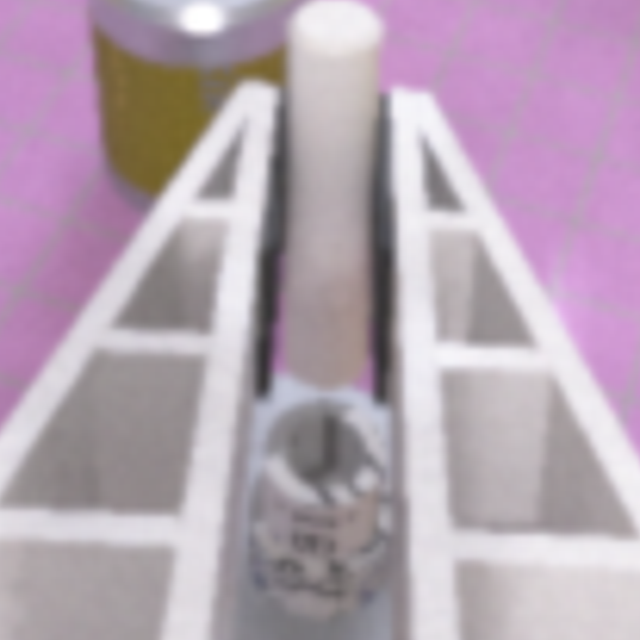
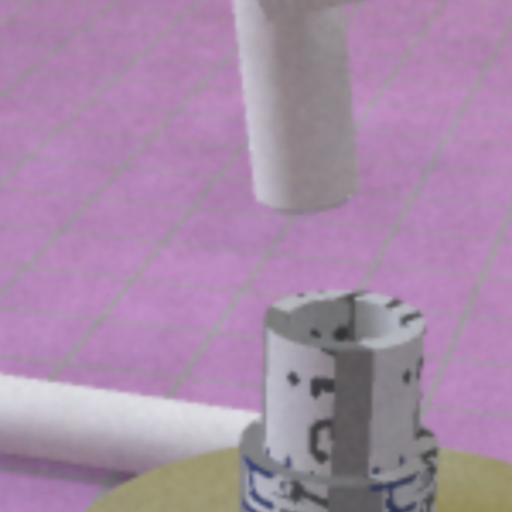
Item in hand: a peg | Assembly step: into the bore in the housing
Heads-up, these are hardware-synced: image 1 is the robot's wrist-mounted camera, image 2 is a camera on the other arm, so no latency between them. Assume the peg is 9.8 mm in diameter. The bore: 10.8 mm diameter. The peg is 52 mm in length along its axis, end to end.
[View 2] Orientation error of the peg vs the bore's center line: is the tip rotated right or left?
Right
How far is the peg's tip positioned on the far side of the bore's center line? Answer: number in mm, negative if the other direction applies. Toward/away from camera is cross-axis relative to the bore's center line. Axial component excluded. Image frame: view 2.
-0.9
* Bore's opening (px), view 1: (324, 450)
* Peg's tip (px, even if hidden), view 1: (325, 365)
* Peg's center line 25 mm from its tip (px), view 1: (329, 211)
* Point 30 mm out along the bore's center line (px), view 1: (331, 300)
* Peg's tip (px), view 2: (308, 198)
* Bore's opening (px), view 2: (344, 319)
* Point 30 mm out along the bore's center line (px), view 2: (356, 14)
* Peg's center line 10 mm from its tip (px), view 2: (298, 97)
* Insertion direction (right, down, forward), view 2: [-0.04, 0.93, 0.37]
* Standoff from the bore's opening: 12.4 mm
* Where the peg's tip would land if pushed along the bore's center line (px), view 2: (304, 321)
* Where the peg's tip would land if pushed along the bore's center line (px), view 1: (322, 424)
